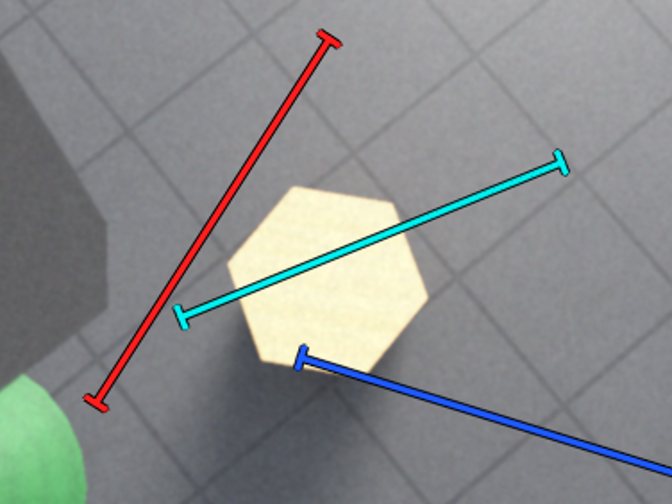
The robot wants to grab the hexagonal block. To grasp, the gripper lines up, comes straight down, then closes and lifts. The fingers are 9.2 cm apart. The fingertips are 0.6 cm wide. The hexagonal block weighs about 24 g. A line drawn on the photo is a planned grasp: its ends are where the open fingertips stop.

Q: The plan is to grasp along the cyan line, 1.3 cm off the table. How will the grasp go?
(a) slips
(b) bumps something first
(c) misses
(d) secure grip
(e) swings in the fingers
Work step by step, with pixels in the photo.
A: Open fingertips: (181, 317) and (561, 162)
Way in: clear.
The fingers overlap it by 2.9 cm from their tips.
Width at the pads: 3.3 cm
Once gripped, the pads press on it head-on.
Weight: about 24 g
Center of mass: (330, 287), 0.7 cm horizontally from the middle of where it's gripped
The pads can hold that.
Answer: d
